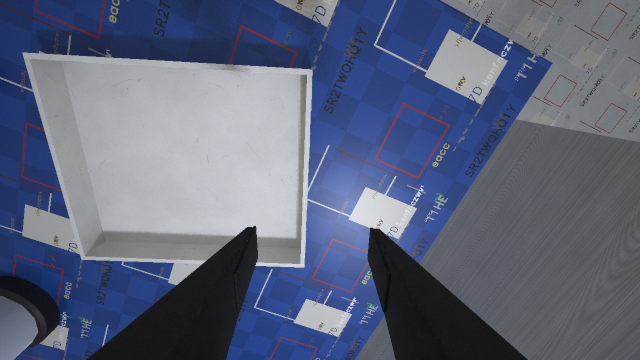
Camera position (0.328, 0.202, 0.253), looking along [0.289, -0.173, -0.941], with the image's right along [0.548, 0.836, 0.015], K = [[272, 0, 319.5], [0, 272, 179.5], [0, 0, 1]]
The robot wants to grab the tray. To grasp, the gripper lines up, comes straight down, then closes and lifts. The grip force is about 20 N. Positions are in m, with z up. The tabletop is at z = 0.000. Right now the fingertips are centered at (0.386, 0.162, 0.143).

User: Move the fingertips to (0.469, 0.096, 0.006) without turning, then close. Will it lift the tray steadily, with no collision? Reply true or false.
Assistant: false
